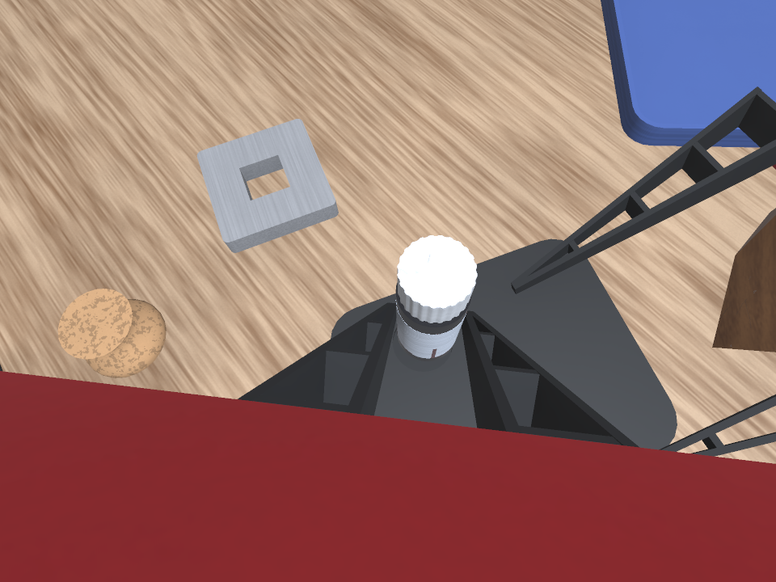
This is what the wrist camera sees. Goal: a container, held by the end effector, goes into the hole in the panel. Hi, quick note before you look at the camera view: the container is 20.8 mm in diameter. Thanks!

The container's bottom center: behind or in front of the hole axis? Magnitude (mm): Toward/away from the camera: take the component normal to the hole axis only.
0 mm
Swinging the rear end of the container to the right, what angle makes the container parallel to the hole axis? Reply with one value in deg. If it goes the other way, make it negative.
0
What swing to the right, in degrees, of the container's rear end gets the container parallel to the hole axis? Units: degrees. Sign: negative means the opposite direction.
0
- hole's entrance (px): [422, 341]
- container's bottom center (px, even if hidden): [426, 333]
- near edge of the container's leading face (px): [422, 356]
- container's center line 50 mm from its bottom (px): [435, 280]
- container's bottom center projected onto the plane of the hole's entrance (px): [425, 341]
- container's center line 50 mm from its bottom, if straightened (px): [435, 280]
